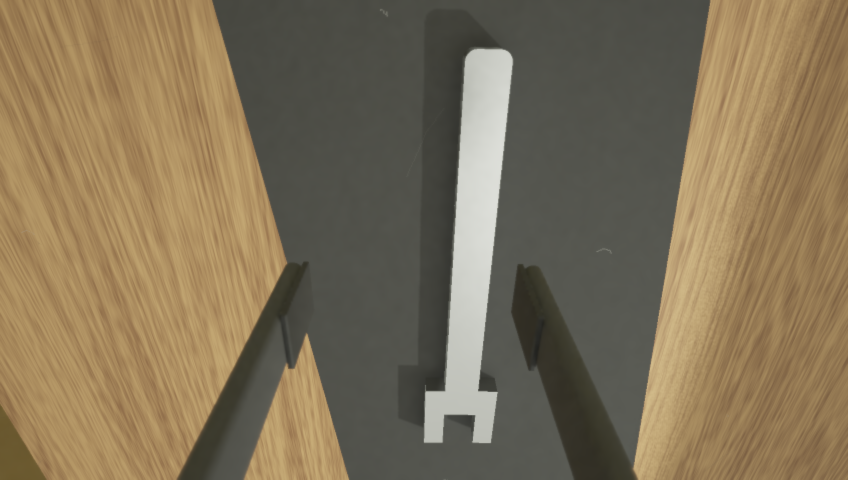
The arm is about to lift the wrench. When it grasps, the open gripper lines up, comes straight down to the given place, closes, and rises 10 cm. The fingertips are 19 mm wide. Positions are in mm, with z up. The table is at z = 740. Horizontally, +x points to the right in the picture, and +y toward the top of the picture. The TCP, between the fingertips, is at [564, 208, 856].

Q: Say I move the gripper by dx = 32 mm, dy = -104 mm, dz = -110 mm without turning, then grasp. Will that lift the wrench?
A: Yes

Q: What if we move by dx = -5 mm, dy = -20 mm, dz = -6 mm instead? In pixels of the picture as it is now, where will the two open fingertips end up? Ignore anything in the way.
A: [307, 324] and [491, 326]

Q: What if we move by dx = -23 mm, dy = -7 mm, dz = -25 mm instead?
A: [266, 265] and [439, 267]
